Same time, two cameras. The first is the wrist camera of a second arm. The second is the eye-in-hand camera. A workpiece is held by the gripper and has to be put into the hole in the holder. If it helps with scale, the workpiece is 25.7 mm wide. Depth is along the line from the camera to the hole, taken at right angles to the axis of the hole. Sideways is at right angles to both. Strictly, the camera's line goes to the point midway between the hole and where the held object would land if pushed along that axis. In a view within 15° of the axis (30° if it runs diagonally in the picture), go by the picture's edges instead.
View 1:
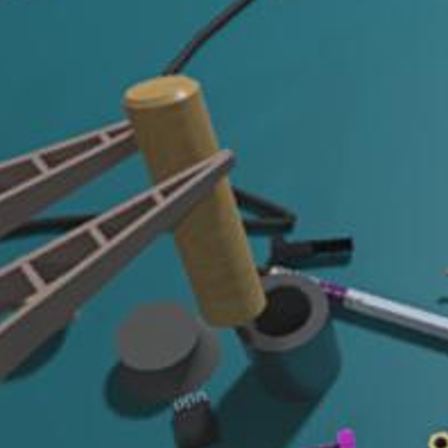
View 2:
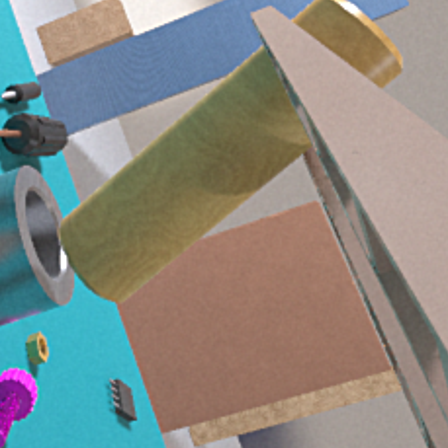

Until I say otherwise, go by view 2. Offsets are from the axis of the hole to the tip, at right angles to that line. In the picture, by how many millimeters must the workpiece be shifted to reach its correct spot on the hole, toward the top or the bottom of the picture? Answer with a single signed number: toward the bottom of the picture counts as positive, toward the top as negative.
-11.3 mm
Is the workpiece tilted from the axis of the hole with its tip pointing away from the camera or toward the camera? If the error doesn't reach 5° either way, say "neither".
Away
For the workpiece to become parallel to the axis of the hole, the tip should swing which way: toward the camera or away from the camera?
Toward
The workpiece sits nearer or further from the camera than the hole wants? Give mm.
Nearer, 13.2 mm.
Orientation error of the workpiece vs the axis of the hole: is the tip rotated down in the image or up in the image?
Down
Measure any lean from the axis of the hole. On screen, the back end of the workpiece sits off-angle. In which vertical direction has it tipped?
Up
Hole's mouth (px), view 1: (279, 310)
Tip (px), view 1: (235, 312)
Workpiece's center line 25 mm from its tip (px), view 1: (217, 259)
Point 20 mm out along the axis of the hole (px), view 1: (269, 281)
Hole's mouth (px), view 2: (46, 232)
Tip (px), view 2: (88, 262)
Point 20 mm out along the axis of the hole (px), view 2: (108, 210)
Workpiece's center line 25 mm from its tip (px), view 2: (158, 203)
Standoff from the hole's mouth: 13.4 mm
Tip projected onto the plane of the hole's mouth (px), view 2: (42, 278)
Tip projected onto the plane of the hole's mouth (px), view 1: (243, 330)
